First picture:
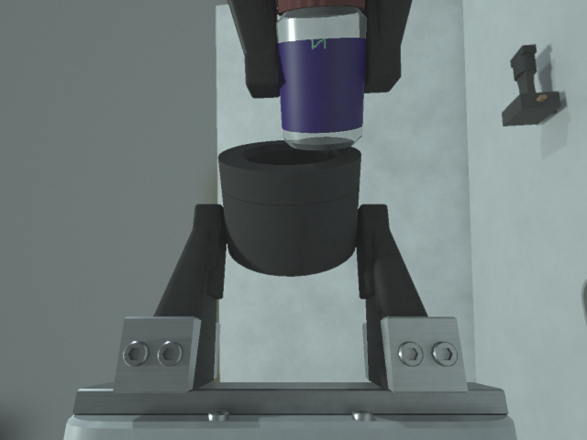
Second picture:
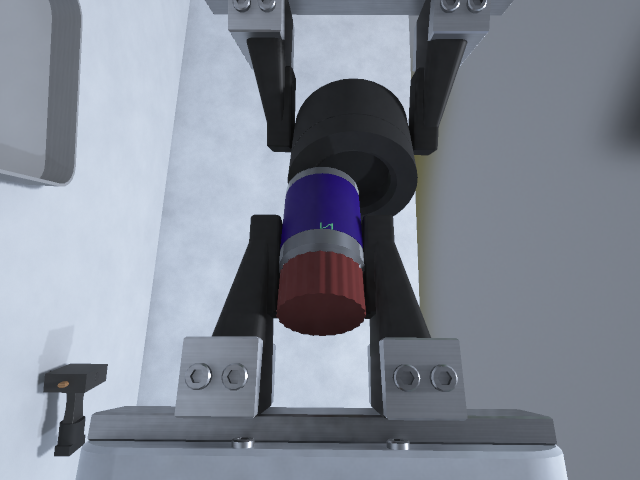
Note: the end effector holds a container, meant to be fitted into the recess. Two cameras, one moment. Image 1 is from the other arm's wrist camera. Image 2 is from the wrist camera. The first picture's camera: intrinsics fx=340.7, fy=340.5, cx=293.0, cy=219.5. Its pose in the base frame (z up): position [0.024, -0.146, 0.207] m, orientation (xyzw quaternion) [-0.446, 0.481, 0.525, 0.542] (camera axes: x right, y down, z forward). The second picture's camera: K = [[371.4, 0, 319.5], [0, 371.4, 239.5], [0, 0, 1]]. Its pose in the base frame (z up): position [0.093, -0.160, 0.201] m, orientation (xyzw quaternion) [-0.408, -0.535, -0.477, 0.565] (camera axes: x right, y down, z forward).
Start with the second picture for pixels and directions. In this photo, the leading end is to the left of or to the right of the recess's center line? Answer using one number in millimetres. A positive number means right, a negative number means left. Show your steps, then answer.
Leading end at (322, 191), recess at (351, 186)
Gap along the axis ≈ 2.8 mm
Pushed straight in, it lands at (322, 185)
Its miss has a component of 29.3 px left
Scale that way ≈ 3.04 px/mm
Offset = 29.3 / 3.04 = 9.6 mm
So: -9.6
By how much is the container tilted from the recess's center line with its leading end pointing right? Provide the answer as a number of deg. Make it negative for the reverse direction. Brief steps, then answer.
Leading end at (322, 191)
30 mm back along its center line: (321, 266)
If it were straight, that would be at (318, 266)
The difference has a component of 3.0 px right
At about 3.65 px/mm, that's 3.0 / 3.65 = 0.8 mm
Its tail end leans asin(0.8 / 30) = 2° that way, so its leading end points left
So: -2
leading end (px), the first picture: (322, 143)
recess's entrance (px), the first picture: (289, 152)
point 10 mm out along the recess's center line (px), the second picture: (352, 208)
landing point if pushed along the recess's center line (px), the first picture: (321, 152)
